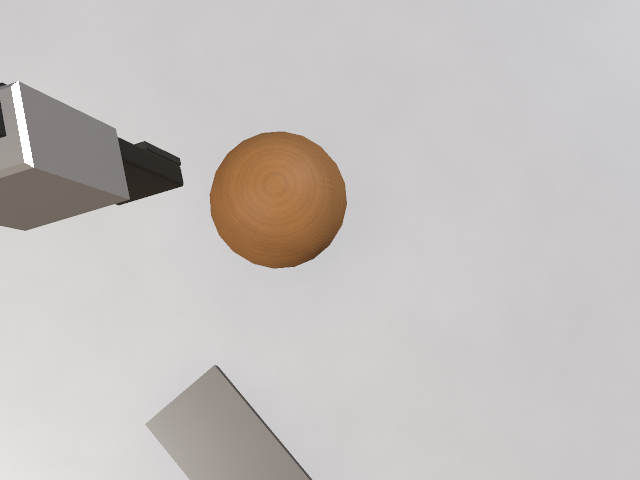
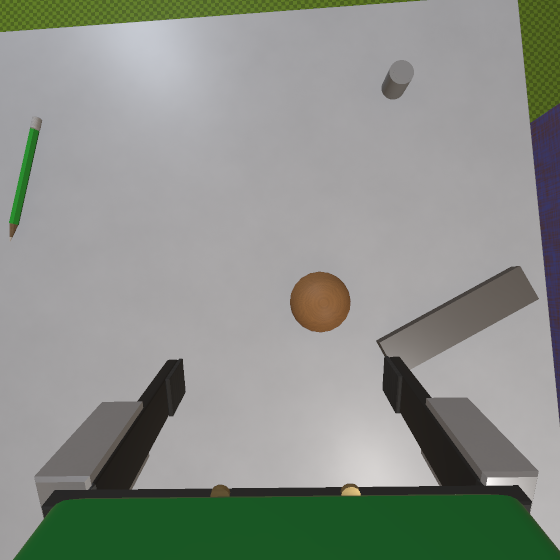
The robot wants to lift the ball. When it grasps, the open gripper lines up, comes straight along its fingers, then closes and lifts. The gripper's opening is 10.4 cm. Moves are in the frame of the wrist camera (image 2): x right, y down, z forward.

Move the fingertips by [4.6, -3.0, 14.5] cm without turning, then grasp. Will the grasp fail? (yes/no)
no

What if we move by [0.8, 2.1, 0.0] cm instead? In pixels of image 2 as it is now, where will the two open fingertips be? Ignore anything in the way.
[199, 415] and [398, 413]

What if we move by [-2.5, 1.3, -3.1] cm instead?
[104, 426] and [347, 423]

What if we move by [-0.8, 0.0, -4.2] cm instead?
[132, 406] and [396, 403]

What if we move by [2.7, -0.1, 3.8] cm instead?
[244, 356] and [406, 354]
